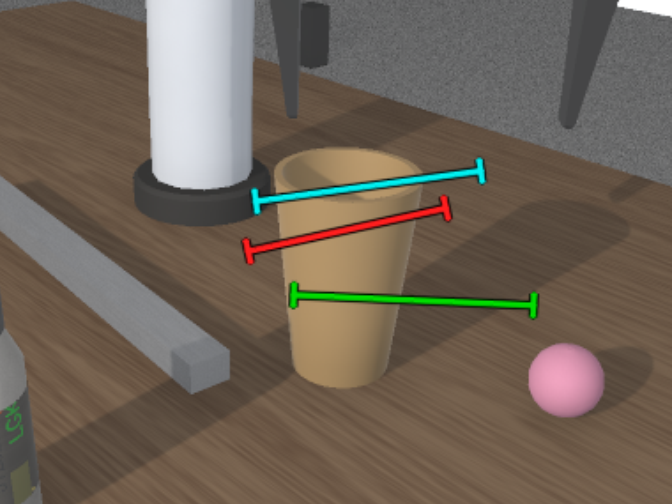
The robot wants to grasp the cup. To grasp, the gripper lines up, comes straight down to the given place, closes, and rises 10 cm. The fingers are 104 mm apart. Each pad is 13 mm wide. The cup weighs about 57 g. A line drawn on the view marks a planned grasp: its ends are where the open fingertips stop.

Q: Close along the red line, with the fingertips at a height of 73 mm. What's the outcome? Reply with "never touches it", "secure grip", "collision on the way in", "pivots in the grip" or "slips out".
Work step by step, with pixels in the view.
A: Open fingertips: (248, 251) and (445, 208)
Way in: clear.
The fingers overlap it by 25 mm from their tips.
Width at the pads: 64 mm
Once gripped, the pads press on it head-on.
Weight: about 57 g
Center of mass: (343, 274), 5 mm horizontally from the middle of where it's gripped
The pads can hold that.
Answer: secure grip
